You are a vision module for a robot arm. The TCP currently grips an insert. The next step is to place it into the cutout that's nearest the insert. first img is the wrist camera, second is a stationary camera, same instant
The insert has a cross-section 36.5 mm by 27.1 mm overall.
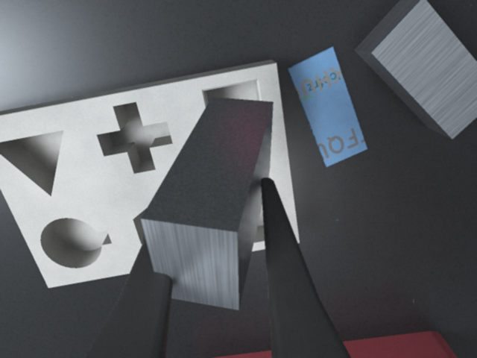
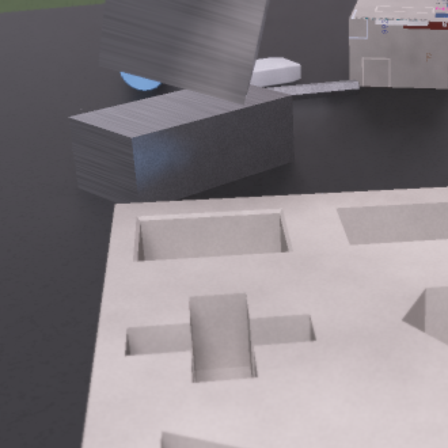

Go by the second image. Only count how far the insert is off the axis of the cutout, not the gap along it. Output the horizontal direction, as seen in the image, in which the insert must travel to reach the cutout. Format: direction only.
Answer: right
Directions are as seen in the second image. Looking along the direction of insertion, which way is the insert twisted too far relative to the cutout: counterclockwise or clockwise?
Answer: clockwise
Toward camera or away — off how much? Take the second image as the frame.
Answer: 1 mm away from the camera.
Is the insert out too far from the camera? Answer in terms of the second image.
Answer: Yes
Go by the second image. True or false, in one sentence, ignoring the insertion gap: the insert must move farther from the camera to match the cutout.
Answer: False, it must not move farther from the camera.
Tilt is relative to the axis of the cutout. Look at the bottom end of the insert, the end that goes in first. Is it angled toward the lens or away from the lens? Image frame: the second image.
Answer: away
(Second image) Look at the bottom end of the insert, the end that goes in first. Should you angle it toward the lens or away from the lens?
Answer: toward
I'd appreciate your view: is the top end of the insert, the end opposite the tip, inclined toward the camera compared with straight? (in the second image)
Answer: Yes
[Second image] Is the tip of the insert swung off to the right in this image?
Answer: No.
